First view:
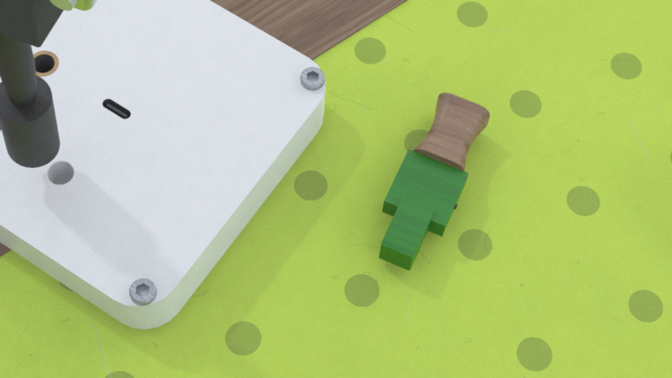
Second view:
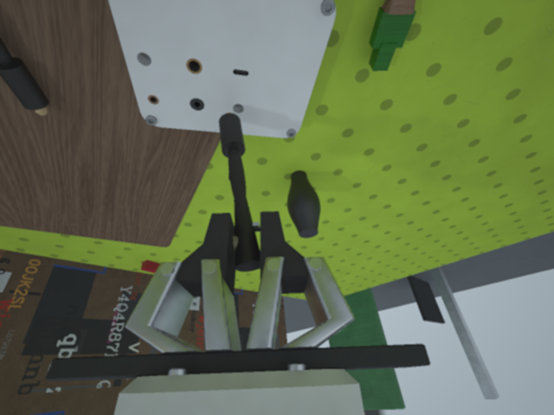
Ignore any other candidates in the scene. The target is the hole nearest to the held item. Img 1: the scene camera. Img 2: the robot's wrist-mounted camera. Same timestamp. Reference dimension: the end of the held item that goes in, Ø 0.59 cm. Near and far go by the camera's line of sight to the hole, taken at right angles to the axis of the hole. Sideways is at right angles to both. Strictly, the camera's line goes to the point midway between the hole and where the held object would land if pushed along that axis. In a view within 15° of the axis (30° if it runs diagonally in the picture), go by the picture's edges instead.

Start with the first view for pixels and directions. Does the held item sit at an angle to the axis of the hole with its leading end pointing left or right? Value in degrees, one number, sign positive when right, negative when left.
-4
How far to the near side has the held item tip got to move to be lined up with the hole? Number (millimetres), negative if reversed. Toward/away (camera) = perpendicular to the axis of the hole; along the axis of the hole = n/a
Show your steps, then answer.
The first view: leading end at x=35, y=156, hole at x=60, y=172
The second view: leading end at x=228, y=114, hole at x=238, y=108
Let g be the gap along the axis, d the offset away from the first view's camera, and s the offset to the right in the first view
s ≈ -4.4 mm
In the first view it looks 5.9 mm out along the axis: 0.49 g + 0.87 d + 0.01 s = 5.9
In the second view it looks 3.7 mm out along the axis: 0.58 g - 0.49 d - 0.65 s = 3.7
Solving: g = 4.9 mm, d = 4.1 mm
Answer: 4.1
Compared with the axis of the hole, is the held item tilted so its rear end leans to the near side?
Yes
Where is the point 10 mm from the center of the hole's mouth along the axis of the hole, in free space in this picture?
x=53, y=154
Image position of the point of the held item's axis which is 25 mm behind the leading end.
x=26, y=110
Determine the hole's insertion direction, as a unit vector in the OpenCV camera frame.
[-0.04, 0.45, 0.89]
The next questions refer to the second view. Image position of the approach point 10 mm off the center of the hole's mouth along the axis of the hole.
x=238, y=118
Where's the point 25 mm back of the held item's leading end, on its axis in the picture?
x=232, y=142
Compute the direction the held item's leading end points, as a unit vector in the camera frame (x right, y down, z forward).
[-0.19, -0.82, 0.54]
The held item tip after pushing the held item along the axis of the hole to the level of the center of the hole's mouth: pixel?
x=228, y=109
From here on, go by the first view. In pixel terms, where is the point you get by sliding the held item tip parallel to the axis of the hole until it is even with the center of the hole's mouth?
x=39, y=165
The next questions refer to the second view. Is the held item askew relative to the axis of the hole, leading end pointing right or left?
Left
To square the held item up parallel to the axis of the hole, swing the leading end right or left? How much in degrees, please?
6° right
